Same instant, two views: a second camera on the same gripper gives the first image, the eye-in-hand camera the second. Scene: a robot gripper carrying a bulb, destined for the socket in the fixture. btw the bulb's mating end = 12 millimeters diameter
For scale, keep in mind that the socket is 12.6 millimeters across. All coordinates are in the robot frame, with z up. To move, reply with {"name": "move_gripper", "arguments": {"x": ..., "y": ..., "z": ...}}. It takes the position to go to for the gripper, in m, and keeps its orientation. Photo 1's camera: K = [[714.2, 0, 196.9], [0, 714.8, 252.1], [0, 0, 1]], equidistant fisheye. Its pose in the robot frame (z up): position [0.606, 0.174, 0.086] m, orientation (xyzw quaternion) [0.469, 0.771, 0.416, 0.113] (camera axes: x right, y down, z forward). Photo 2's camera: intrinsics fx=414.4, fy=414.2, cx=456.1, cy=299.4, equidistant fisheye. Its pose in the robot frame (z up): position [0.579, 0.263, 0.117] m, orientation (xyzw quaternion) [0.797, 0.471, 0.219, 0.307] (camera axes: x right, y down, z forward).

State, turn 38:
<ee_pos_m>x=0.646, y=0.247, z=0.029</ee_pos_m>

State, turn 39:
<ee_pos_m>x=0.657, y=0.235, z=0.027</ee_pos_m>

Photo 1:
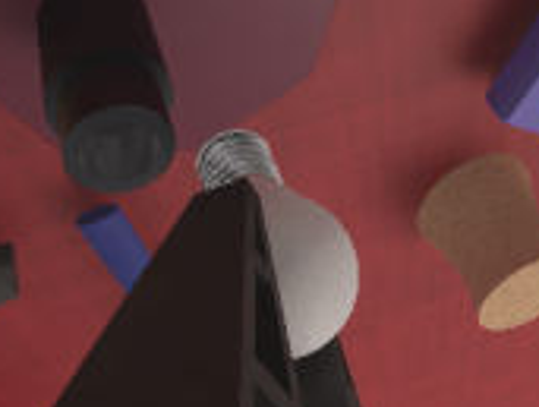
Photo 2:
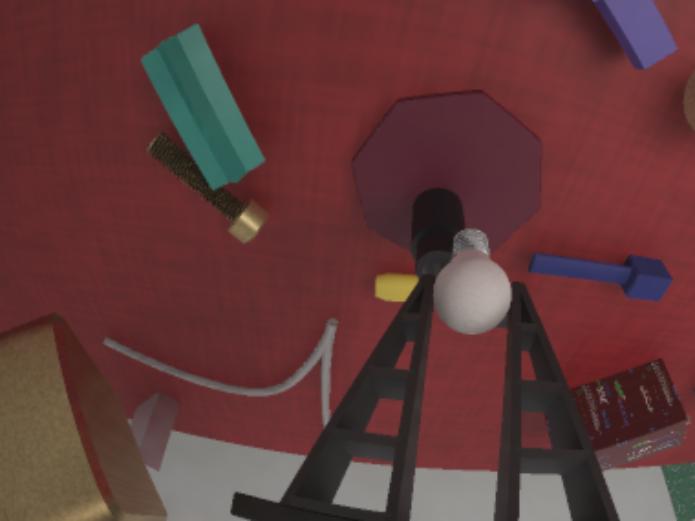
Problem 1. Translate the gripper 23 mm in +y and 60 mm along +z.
{"name": "move_gripper", "arguments": {"x": 0.657, "y": 0.258, "z": 0.087}}

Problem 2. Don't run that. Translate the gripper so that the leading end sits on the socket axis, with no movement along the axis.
{"name": "move_gripper", "arguments": {"x": 0.665, "y": 0.219, "z": 0.027}}

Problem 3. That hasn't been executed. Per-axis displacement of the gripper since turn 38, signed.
x=0.011, y=-0.012, z=-0.002
